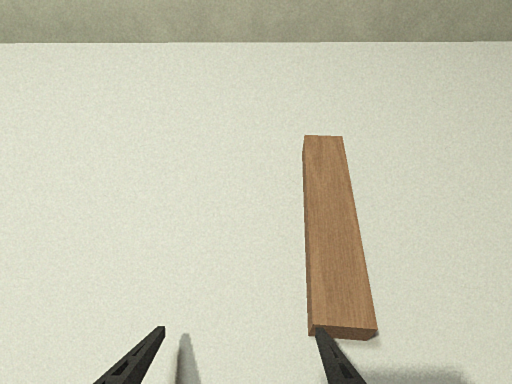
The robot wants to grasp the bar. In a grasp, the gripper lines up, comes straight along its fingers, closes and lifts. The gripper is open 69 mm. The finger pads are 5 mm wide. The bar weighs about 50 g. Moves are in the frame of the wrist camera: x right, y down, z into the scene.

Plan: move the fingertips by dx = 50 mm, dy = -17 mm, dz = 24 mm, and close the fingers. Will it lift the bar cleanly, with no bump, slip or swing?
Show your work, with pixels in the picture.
Open fingertips: [270, 279] and [399, 280]
Their height above the table: 13 mm
Way in: clear.
The fingers overlap it by 11 mm from their tips.
Width at the pads: 30 mm
Once gripped, the pads press on it about 5° from head-on.
Weight: about 50 g
Center of mass: [328, 215]
The pads can hold that.
Answer: Yes.

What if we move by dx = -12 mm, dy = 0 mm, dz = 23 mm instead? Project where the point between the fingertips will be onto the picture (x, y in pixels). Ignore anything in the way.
[219, 311]

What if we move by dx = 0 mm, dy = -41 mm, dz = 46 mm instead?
[244, 230]

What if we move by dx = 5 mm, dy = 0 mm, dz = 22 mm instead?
[251, 312]

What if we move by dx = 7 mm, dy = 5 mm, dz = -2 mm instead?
[254, 344]
